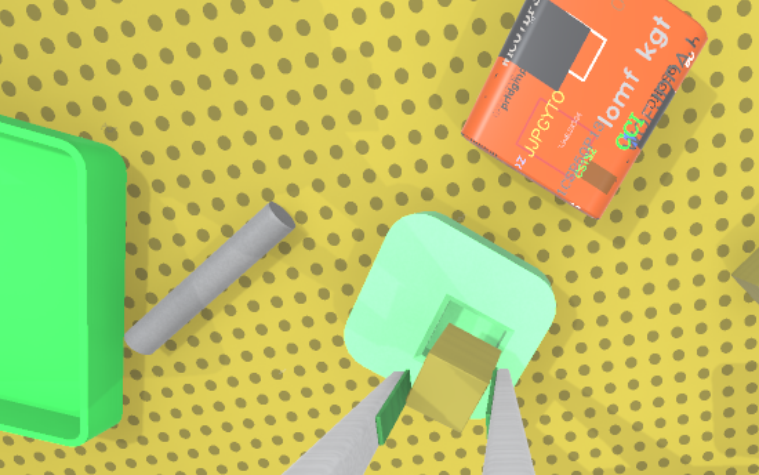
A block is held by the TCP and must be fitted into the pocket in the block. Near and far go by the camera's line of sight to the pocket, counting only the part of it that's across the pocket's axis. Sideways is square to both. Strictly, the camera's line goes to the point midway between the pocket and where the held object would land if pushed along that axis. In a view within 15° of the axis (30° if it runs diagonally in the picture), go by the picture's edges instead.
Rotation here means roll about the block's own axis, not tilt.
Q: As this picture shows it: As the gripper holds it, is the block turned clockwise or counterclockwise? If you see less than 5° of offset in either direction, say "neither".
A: clockwise

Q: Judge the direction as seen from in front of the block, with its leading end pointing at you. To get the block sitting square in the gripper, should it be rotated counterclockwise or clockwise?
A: clockwise

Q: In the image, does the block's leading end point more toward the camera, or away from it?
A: away
